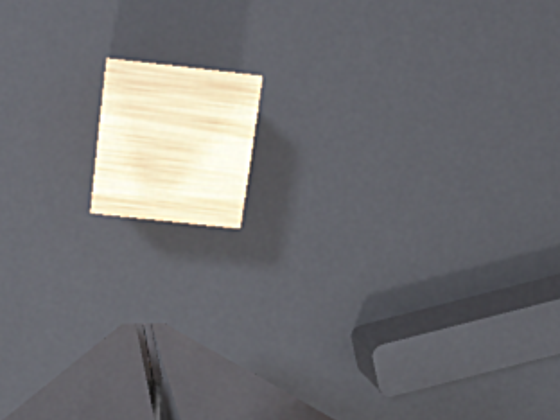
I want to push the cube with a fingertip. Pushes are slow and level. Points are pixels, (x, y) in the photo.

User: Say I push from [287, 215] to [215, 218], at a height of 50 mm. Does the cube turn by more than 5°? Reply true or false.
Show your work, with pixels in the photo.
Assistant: In the photo, it goes mostly left.
The center of mass is at [166, 140]. Projected to the push's height, it's at [173, 144].
The push's line passes below the center of mass.
Pushing left, below the center of mass, turns it clockwise.
Answer: true
